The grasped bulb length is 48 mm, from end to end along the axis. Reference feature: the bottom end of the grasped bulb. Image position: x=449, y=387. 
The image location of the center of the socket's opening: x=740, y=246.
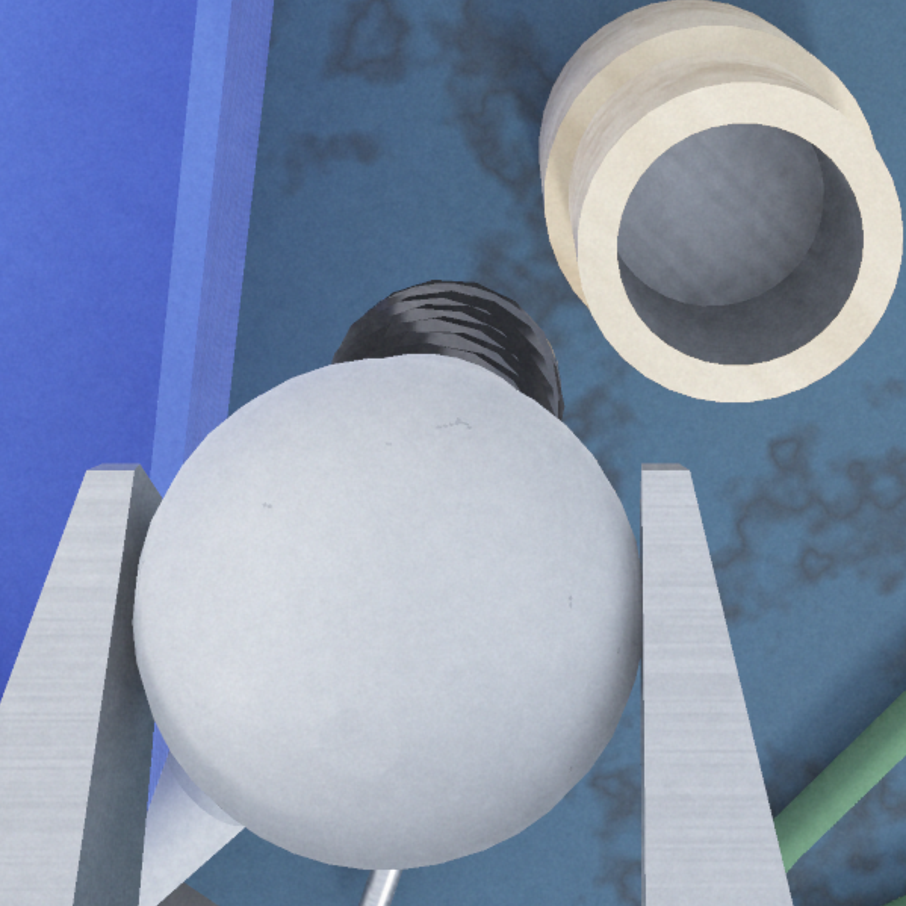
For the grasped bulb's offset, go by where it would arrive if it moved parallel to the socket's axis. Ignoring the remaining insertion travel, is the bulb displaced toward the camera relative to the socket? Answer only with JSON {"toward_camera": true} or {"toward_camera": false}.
{"toward_camera": false}
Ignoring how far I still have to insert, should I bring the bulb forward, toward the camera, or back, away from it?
I should bring it forward.
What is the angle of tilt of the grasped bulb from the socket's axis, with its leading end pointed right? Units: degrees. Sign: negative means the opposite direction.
4
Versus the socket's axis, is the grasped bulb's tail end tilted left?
yes
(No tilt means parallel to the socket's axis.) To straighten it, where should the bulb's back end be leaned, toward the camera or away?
It should be leaned toward the camera.
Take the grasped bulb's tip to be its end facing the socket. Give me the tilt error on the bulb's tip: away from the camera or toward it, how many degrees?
Toward the camera, 2°
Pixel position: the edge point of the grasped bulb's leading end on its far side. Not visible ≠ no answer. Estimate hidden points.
x=470, y=483
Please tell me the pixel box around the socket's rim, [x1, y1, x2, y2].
[617, 124, 863, 364]
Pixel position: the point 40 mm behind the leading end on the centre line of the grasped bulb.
x=381, y=657
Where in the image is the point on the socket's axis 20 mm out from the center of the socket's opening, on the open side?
x=781, y=320
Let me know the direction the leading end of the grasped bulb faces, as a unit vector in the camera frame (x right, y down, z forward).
[0.00, -0.35, 0.94]
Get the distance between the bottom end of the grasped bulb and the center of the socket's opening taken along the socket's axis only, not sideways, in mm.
2.9 mm
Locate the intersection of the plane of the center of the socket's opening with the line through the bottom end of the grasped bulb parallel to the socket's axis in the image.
x=450, y=375
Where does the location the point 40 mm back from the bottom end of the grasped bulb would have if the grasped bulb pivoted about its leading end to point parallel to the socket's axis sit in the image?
x=425, y=626
